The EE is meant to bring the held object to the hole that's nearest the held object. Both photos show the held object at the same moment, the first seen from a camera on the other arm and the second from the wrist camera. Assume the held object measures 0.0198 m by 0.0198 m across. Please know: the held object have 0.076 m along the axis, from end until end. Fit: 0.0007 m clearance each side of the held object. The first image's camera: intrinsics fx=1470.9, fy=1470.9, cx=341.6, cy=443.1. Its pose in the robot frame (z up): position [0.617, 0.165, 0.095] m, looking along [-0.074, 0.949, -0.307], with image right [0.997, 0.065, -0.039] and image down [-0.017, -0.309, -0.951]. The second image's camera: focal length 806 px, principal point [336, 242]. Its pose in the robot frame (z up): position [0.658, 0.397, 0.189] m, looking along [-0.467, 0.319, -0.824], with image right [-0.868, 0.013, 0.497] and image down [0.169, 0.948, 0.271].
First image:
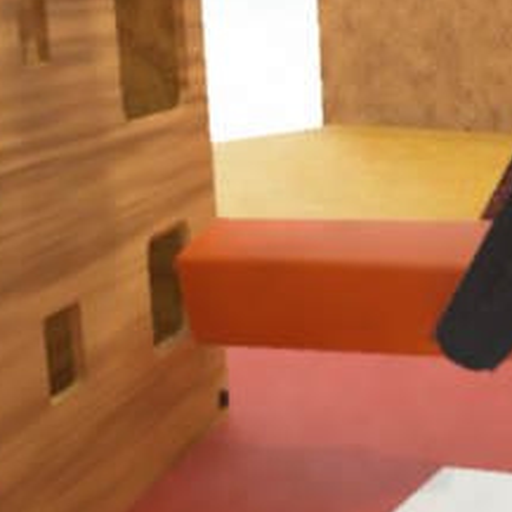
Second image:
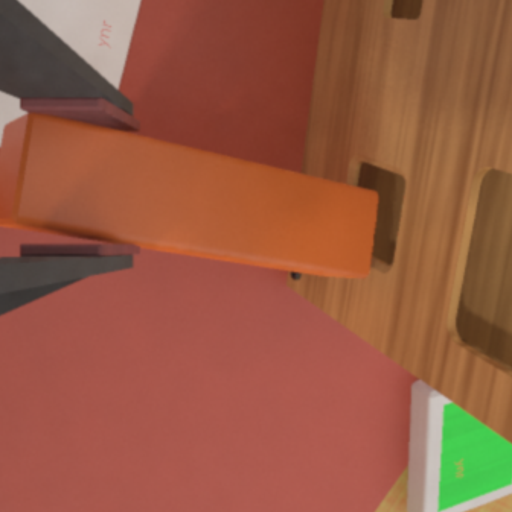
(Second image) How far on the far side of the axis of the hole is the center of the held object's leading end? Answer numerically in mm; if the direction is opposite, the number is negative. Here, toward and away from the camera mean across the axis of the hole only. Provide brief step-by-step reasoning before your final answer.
The second image: tip at [350, 235], hole at [370, 212]
The first image: tip at [203, 280], hole at [172, 287]
Let g be the gap along the axis, d the offset away from the second image's camera, and s the offset downward in the second image
s ≈ 5.5 mm
In the second image it looks 4.4 mm out along the axis: 0.83 g + 0.55 d - 0.01 s = 4.4
In the first image it looks -1.5 mm across the axis (down is positive): 0.9 d - 0.44 s = -1.5
Solving: g = 4.7 mm, d = 1.0 mm
=> 1.0
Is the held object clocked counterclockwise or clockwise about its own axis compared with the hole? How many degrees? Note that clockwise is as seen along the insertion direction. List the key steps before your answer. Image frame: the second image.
Across its tip, its midline runs from [345, 274] to [355, 197]
Matched to the hole, that would run from [339, 272] to [361, 198]
So it's rolled about 16° counterclockwise
=> 16 degrees counterclockwise
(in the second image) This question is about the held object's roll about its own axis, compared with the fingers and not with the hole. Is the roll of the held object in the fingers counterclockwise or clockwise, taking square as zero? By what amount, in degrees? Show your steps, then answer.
Across its tip, its midline runs from [345, 274] to [355, 197]
Square in the fingers, that would run from [345, 274] to [355, 197]
So it's rolled about 0°
=> 0 degrees
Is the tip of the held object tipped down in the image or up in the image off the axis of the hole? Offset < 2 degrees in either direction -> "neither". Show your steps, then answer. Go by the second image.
Tip at [350, 235]
50 mm back along its center line: [145, 195]
If it were straight, that would be at [138, 234]
The difference has a component of 38.4 px up in the image
At about 5.04 px/mm, that's 38.4 / 5.04 = 7.6 mm
Its tail end leans asin(7.6 / 50) = 9° that way, so its tip points down in the image
=> Down
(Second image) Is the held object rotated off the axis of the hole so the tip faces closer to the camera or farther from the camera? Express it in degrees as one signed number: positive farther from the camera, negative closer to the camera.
3
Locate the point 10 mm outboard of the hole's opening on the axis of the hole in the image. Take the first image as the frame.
[220, 288]
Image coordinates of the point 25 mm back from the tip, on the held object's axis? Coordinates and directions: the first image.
[317, 284]
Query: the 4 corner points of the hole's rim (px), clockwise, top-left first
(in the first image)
[149, 244], [186, 225], [194, 327], [157, 352]
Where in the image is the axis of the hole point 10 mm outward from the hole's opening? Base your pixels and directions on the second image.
[333, 211]
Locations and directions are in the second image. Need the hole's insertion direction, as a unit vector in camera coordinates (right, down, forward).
[0.86, 0.00, 0.52]
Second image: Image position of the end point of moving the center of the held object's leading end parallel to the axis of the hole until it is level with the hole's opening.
[367, 235]
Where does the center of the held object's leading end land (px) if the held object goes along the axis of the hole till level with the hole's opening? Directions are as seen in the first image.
[182, 280]
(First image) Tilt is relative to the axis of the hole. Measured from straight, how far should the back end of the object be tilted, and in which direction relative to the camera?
9°, away from the camera
